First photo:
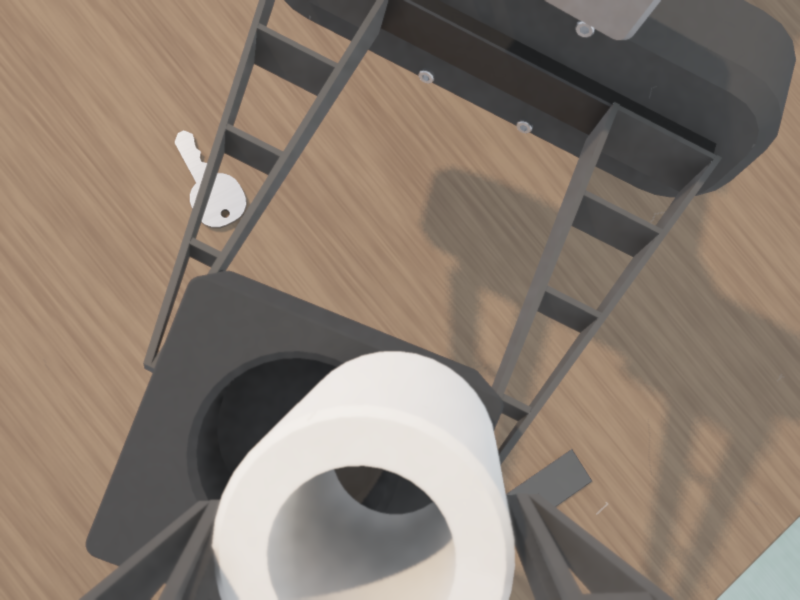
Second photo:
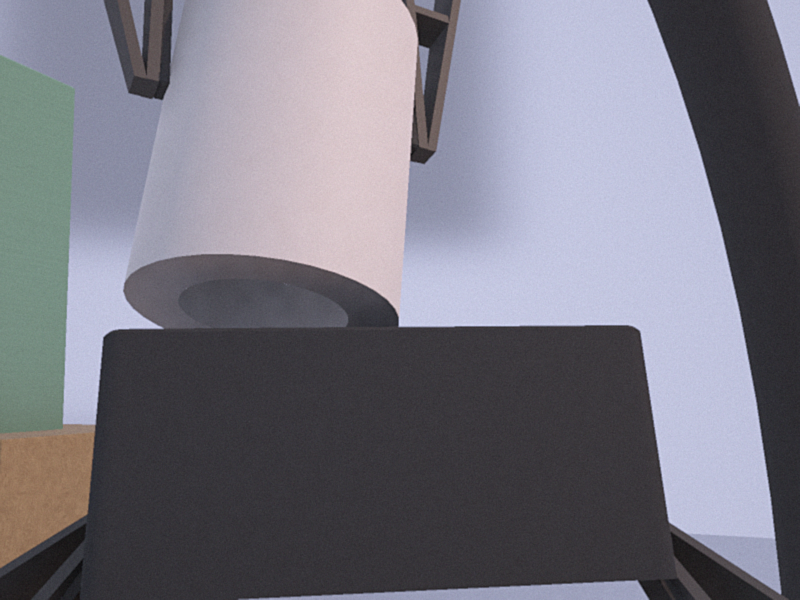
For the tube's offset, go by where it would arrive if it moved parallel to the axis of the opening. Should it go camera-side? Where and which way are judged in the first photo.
No.
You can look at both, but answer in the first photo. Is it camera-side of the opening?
Yes.
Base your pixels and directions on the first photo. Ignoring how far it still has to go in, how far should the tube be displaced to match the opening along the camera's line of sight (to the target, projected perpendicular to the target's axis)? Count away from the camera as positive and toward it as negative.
+5 mm
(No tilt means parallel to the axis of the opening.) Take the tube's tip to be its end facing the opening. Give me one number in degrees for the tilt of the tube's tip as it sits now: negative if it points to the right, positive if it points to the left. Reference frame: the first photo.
-7°
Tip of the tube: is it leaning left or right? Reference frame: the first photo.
Right.
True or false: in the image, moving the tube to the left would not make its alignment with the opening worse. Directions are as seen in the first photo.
True
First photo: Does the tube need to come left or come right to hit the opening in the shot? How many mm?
Left, 18 mm
